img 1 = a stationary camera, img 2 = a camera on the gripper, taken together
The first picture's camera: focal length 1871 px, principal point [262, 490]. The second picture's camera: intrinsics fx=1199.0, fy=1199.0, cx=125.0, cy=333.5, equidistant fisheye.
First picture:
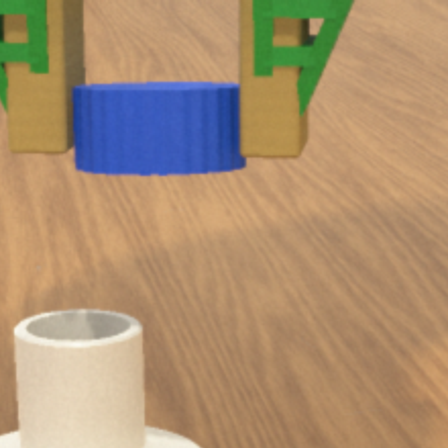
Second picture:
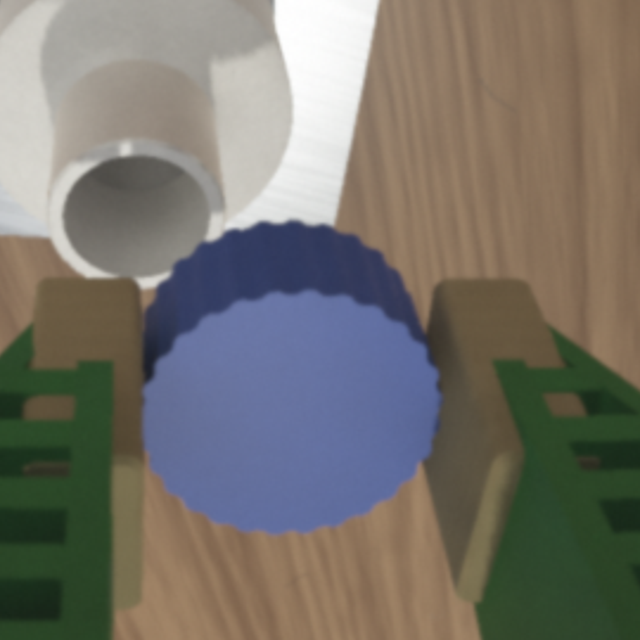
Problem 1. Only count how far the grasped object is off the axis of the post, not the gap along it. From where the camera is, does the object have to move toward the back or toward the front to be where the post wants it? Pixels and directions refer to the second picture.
back

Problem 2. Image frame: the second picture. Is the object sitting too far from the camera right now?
No

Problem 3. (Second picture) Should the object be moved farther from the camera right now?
Yes

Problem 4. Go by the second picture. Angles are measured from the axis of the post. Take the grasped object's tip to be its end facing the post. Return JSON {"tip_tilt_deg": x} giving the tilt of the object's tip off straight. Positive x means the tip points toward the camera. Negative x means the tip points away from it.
{"tip_tilt_deg": -6}

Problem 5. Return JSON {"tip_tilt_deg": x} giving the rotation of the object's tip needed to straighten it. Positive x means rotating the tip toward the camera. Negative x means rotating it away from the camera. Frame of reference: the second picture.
{"tip_tilt_deg": 6}

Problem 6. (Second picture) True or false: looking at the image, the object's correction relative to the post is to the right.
False
